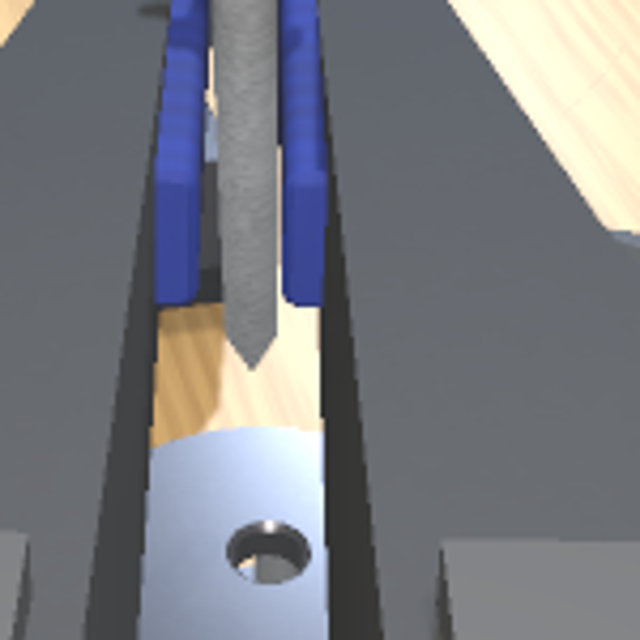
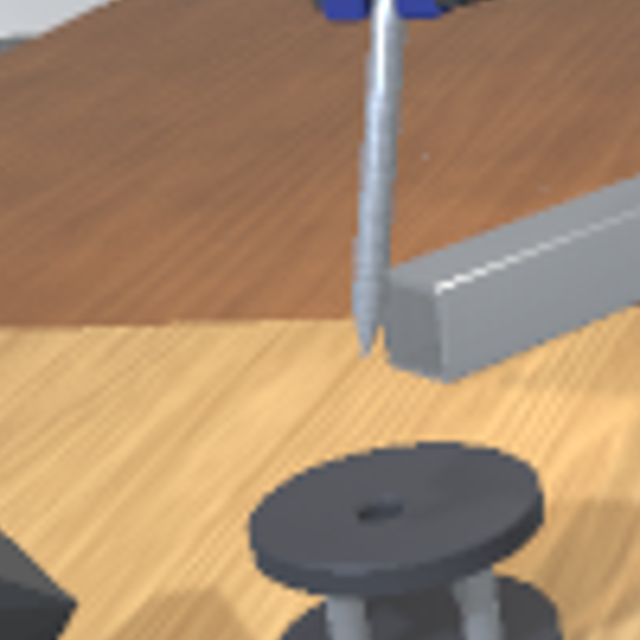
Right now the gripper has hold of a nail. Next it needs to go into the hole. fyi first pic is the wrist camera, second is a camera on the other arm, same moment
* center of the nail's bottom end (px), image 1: [252, 367]
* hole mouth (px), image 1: [268, 551]
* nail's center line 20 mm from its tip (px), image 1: [249, 246]
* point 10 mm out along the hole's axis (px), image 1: [271, 475]
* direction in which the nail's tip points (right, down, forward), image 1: [0.01, 0.58, 0.81]
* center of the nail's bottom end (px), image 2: [365, 357]
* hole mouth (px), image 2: [380, 509]
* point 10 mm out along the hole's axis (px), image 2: [369, 441]
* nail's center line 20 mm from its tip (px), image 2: [376, 206]
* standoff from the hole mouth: 2.26 cm
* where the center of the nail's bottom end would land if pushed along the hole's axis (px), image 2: [390, 512]
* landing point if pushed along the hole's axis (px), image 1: [246, 546]
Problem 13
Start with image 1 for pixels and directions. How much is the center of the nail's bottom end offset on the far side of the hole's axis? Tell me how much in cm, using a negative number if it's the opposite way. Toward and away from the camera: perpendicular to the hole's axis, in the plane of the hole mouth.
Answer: 0.06
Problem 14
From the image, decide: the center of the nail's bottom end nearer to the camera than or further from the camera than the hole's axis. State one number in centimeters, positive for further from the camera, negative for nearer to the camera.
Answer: 0.06
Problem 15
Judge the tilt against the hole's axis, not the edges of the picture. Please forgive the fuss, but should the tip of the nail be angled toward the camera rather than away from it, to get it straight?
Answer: Yes
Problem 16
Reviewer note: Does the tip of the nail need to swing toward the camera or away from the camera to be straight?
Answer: The tip needs to swing 20° toward the camera.
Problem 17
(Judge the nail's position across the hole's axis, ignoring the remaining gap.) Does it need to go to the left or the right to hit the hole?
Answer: right
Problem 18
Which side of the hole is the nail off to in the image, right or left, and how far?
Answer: Left, 2.1 mm
